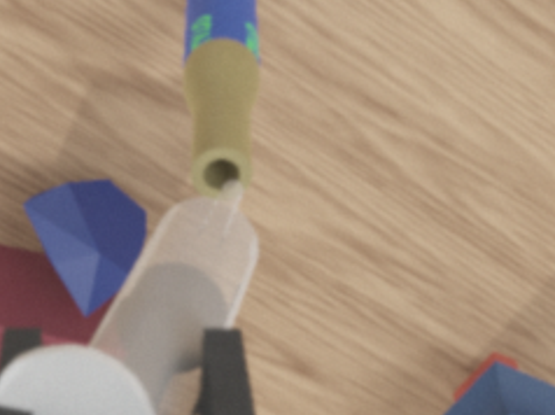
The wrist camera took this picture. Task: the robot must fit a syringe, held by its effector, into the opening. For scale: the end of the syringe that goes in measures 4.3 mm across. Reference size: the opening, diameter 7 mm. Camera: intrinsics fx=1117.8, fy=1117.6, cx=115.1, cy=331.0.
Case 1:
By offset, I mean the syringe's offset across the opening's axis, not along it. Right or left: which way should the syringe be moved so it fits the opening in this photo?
left

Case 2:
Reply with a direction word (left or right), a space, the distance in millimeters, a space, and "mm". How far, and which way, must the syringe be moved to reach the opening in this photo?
left 2.2 mm

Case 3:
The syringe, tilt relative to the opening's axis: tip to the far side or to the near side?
Far side

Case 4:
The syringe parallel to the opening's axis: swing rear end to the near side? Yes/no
No

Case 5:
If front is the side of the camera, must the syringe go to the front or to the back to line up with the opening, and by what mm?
To the back, 3.3 mm.

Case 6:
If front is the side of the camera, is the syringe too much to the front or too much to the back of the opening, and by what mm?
Too much to the front, 3.3 mm.

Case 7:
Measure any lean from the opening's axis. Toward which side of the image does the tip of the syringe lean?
Right

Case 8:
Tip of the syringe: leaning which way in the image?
Right

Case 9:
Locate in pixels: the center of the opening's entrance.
[221, 174]

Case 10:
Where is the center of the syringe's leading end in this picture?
[233, 189]

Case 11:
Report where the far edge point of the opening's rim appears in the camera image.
[221, 190]

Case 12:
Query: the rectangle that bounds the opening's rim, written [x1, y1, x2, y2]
[202, 158, 240, 190]

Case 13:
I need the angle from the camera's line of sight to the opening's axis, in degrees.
33°

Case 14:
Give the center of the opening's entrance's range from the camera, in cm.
21.1 cm

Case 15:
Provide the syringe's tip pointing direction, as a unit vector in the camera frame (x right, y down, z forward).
[0.27, -0.49, 0.83]

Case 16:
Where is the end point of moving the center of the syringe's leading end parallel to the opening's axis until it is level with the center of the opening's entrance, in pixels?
[233, 159]

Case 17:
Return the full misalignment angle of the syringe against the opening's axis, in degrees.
15°
